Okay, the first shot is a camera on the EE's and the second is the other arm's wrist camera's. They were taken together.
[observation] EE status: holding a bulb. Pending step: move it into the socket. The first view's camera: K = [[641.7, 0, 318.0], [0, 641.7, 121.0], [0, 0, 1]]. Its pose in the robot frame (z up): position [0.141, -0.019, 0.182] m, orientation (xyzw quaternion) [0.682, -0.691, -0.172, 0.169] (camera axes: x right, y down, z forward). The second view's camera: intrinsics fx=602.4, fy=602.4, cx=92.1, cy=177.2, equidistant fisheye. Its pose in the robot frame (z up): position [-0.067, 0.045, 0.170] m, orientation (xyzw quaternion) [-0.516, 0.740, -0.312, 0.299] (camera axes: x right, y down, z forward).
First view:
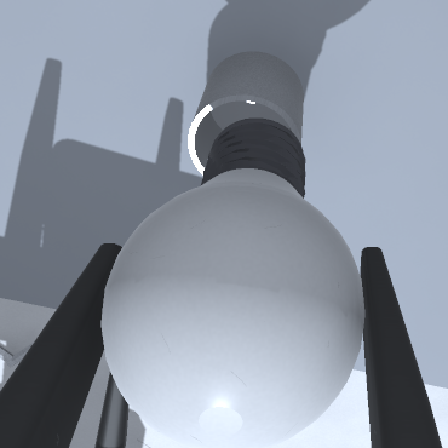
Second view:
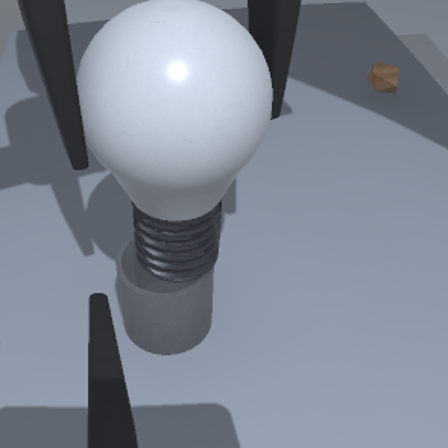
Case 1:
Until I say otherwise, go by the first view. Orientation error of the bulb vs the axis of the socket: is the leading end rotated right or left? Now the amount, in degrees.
1 degree left
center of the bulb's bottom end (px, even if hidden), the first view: [257, 157]
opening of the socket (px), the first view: [244, 146]
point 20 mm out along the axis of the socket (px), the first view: [236, 187]
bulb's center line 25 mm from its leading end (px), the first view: [250, 212]
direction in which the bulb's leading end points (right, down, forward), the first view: [-0.01, -0.47, 0.88]
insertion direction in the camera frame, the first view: [0.00, -0.47, 0.88]
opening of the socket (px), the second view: [164, 259]
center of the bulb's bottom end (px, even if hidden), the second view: [177, 253]
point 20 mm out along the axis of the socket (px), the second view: [162, 212]
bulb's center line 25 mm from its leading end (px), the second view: [176, 191]
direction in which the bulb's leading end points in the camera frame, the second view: [0.11, 0.77, 0.63]
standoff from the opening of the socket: 3.1 mm
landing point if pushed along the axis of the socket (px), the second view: [178, 259]
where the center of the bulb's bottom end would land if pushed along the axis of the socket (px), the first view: [258, 151]

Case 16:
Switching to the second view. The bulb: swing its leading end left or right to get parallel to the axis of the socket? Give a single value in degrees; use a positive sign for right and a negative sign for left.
+1

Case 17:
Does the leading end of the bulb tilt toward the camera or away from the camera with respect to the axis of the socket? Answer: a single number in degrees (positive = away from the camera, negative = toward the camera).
0

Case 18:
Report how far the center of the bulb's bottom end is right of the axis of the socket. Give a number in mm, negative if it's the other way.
+4.1

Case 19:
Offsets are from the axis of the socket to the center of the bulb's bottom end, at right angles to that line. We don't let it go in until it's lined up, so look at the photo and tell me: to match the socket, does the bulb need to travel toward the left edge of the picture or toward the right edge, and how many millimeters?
Toward the left edge, 4.1 mm
